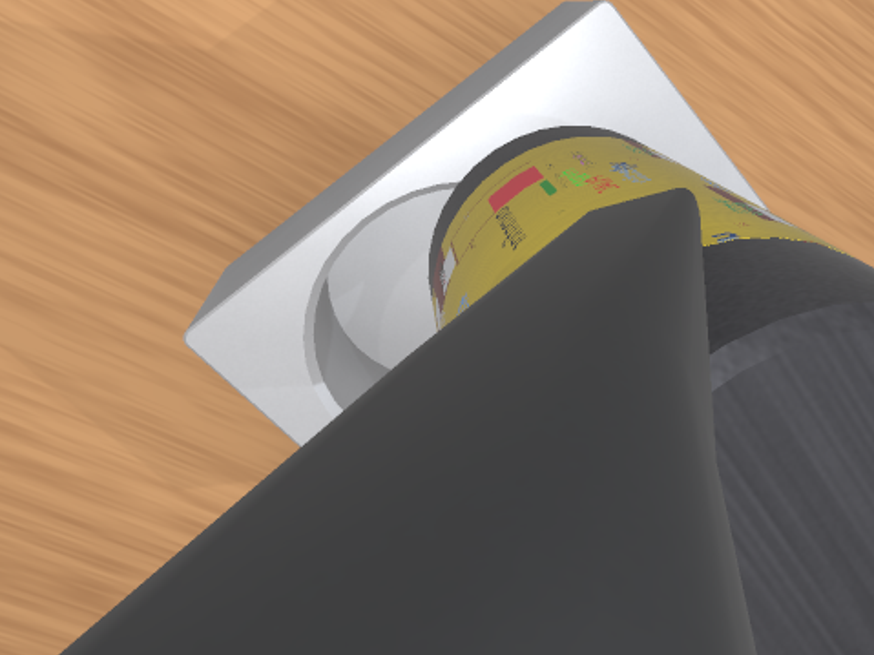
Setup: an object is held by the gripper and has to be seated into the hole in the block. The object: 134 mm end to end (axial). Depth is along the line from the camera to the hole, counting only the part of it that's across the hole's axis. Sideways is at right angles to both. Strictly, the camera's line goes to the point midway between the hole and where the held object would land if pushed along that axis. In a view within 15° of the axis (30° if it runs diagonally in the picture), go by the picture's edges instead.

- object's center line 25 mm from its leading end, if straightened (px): [591, 289]
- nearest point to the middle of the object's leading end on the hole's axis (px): [466, 334]
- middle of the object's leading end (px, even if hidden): [569, 257]
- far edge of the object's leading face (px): [612, 364]
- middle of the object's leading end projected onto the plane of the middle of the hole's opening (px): [563, 249]
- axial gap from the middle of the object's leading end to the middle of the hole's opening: 7 mm
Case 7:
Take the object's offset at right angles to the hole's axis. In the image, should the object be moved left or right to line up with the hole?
Left
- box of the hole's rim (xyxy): [313, 189, 599, 456]
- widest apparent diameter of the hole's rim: 292 px
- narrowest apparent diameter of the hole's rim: 259 px
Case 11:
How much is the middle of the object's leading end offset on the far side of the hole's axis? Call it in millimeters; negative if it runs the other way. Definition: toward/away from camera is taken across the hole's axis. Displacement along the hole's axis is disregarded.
-7
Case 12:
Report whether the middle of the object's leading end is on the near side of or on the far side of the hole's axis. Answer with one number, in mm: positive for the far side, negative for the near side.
-7
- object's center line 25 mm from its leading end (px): [592, 289]
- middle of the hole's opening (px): [464, 324]
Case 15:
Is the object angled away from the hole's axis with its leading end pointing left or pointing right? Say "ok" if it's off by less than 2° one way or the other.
ok
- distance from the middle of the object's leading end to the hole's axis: 29 mm
